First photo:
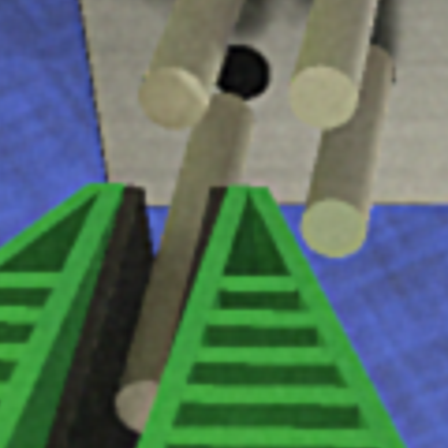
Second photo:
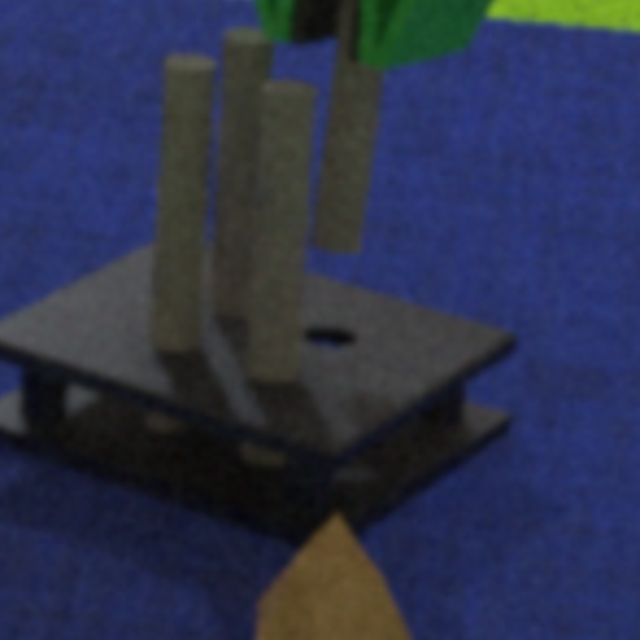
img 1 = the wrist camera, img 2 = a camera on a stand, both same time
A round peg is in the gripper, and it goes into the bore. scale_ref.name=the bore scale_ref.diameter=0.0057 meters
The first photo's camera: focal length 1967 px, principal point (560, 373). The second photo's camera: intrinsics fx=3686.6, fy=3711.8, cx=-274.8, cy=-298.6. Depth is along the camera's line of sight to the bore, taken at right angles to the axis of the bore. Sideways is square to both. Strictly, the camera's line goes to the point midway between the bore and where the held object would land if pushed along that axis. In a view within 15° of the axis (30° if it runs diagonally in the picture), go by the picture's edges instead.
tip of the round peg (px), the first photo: (225, 118)
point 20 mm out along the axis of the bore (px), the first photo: (208, 172)
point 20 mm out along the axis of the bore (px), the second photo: (341, 152)
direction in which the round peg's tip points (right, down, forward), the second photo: [-0.11, 0.98, 0.14]

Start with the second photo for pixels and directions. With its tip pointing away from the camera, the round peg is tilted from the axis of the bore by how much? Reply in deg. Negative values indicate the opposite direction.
-5.9

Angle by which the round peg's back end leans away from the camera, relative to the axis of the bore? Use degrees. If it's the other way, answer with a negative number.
+5.9

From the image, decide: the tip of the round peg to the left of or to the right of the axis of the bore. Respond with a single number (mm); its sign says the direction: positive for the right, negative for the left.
0
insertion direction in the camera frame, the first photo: [0.00, -0.55, 0.83]
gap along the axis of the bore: 10 mm
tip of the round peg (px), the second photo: (335, 246)
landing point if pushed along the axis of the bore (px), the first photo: (240, 71)
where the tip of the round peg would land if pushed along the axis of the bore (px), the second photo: (328, 336)
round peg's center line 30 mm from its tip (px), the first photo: (171, 332)
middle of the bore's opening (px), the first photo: (241, 72)
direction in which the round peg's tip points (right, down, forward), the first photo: [0.01, -0.65, 0.76]
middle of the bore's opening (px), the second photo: (329, 336)
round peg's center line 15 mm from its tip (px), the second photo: (354, 104)
